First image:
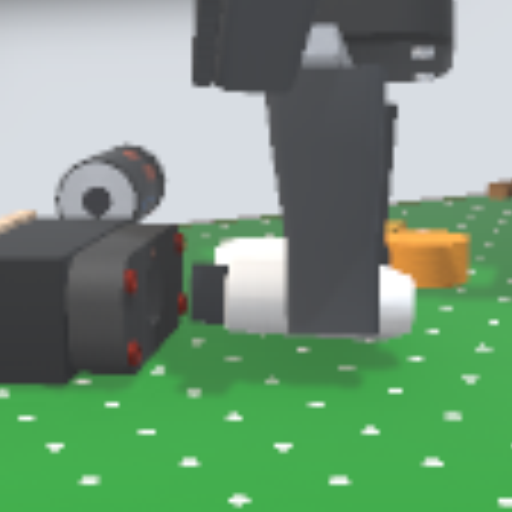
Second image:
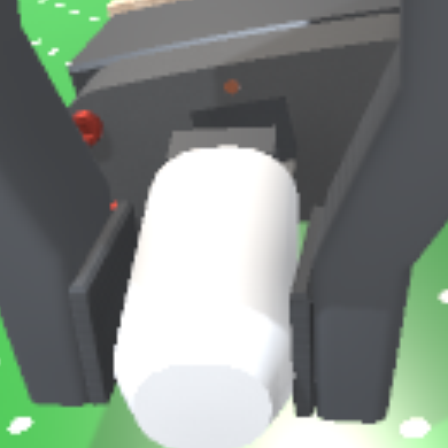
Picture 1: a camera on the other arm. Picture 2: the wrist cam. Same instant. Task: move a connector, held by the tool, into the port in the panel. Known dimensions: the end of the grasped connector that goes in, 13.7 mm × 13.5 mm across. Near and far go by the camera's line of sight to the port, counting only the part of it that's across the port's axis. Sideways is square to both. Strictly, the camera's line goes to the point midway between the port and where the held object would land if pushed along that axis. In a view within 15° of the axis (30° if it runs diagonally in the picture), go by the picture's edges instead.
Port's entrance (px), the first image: (154, 294)
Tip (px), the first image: (192, 292)
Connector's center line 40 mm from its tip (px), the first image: (369, 302)
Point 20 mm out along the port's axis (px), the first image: (239, 295)
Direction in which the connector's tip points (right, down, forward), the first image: [-0.98, -0.04, 0.18]
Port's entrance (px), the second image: (247, 147)
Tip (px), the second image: (227, 171)
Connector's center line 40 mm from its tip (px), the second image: (207, 354)
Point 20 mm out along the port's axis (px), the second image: (220, 213)
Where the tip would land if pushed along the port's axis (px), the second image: (239, 142)
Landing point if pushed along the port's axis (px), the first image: (153, 291)
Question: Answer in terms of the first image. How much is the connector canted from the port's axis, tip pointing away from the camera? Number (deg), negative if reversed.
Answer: -7.8
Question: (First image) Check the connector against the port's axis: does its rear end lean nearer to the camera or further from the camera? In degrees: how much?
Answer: Further, 7.8°
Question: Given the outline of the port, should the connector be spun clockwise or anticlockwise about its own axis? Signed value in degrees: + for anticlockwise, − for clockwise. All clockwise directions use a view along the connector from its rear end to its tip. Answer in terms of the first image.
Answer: +10.7
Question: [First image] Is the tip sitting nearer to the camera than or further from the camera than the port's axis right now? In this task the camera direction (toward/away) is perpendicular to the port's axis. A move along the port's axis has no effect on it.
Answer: Nearer
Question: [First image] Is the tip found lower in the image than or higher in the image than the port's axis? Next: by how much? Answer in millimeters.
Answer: Higher, 0.7 mm
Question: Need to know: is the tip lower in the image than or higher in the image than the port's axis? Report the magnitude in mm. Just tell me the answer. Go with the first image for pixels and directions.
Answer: Higher, 0.7 mm
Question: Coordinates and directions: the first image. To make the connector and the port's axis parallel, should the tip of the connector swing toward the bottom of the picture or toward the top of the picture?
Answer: Down
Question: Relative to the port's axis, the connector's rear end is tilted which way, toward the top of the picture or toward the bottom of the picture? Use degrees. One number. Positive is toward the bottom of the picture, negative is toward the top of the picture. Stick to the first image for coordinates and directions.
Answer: +2.2
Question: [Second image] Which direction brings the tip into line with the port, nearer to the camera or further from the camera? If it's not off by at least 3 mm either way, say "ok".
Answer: ok
